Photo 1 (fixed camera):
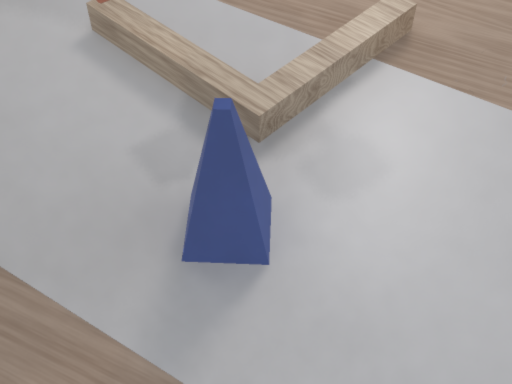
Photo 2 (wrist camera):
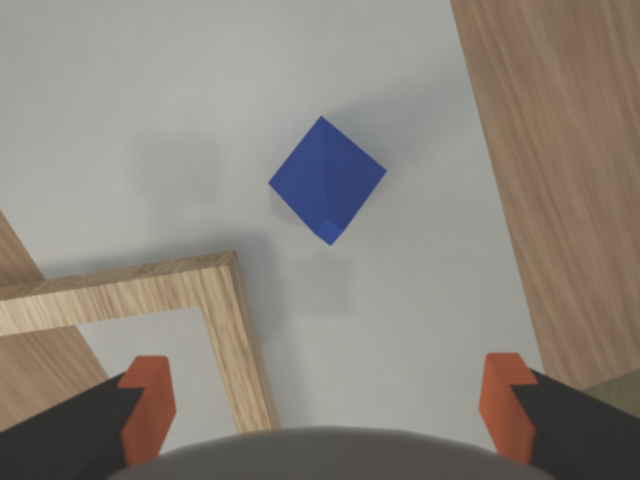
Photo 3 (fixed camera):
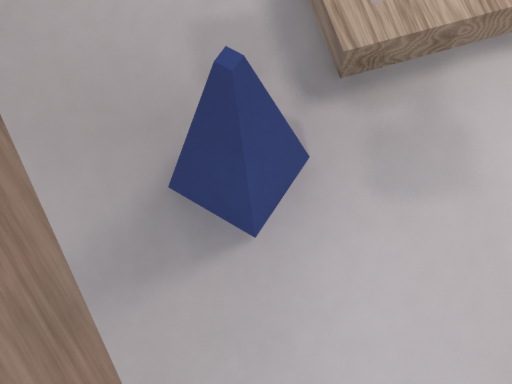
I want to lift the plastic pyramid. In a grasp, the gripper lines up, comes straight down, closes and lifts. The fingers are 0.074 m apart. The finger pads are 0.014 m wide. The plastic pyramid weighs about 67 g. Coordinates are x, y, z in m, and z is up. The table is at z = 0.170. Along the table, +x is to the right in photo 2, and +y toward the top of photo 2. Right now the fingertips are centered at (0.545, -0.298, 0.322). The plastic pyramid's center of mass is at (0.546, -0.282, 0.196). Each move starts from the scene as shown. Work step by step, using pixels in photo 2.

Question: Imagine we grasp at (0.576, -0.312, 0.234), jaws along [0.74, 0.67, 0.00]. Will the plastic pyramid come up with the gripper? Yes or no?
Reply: Open fingertips: (333, 328) and (468, 224)
Their height above the table: 0.064 m
Way in: clear.
Between the pads: nothing. They close 0.025 m to the side of it.
Answer: No

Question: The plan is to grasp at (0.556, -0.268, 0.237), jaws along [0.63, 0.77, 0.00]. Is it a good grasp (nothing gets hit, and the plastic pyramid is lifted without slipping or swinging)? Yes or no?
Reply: Open fingertips: (296, 246) and (420, 102)
Their height above the table: 0.067 m
Way in: clear.
The fingers overlap it by 0.022 m from their tips.
Width at the pads: 0.019 m
Once gripped, the pads press on it about 10° from head-on.
Weight: about 67 g
Center of mass: (327, 188), 0.001 m horizontally from the middle of where it's gripped
The pads can hold that.
Answer: Yes
